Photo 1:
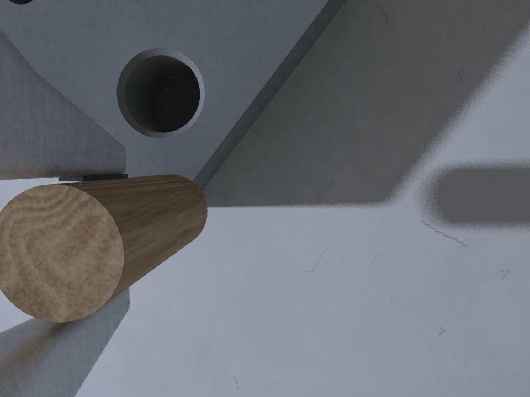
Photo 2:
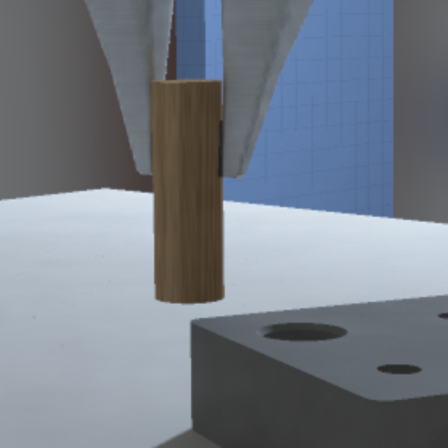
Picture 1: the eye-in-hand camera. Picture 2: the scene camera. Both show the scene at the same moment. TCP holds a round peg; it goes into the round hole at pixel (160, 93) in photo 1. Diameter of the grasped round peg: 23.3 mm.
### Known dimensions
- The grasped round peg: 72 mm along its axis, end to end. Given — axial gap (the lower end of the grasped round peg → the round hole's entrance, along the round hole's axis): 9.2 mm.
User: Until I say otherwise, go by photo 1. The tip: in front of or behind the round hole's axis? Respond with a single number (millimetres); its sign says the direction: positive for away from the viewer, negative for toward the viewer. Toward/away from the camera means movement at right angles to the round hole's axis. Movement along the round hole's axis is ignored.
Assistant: -9.0
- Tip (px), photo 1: (171, 211)
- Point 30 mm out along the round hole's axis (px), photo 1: (128, 77)
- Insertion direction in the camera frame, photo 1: [0.07, -0.07, 0.99]
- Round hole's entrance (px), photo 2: (301, 331)
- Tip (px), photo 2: (189, 297)
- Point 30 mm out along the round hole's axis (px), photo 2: (301, 240)
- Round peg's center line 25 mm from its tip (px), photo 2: (188, 223)
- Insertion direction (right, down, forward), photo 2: [0.02, 0.99, 0.11]
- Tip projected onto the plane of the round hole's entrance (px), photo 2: (190, 324)
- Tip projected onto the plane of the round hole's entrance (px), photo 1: (178, 208)
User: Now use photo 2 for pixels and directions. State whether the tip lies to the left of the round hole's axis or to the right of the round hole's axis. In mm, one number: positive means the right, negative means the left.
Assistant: -36.7
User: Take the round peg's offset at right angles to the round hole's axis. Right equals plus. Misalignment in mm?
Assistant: -36.7 mm
